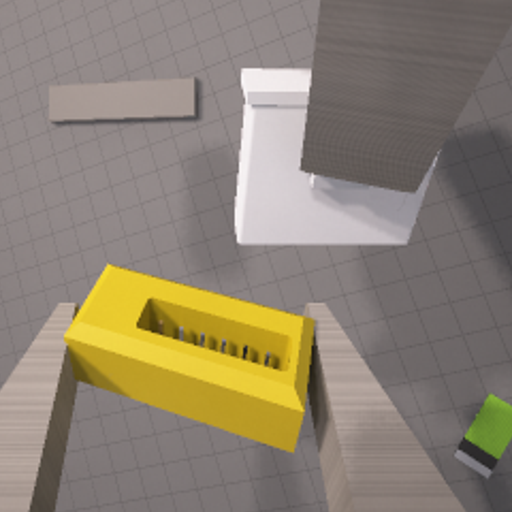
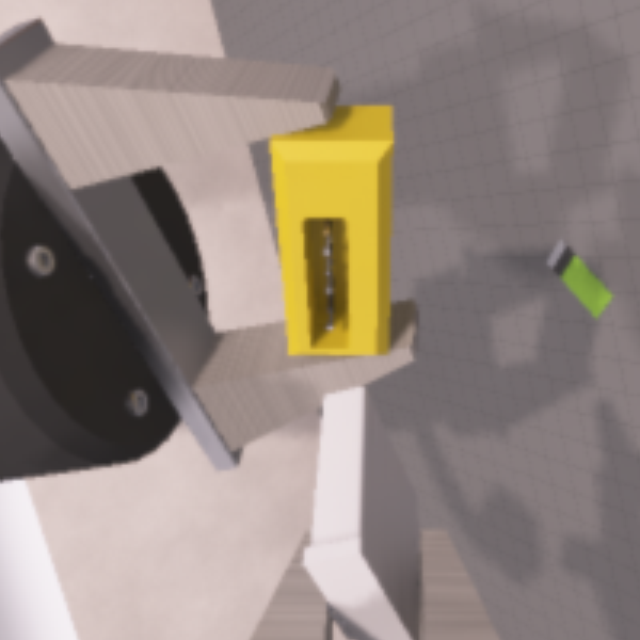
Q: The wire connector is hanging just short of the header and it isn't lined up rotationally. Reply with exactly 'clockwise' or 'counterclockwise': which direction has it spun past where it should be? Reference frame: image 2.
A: counterclockwise

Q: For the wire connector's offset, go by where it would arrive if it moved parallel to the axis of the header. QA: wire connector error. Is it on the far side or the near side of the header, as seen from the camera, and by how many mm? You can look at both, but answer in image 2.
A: Far side, 14.6 mm

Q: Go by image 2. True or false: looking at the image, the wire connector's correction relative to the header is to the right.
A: False

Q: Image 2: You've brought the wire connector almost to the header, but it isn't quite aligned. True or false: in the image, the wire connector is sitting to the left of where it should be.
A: False

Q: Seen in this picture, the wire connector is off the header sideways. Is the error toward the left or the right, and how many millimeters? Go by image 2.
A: Toward the right, 9.1 mm

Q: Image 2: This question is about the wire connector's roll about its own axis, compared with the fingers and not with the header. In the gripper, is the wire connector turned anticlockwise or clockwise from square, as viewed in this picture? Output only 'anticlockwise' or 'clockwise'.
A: anticlockwise
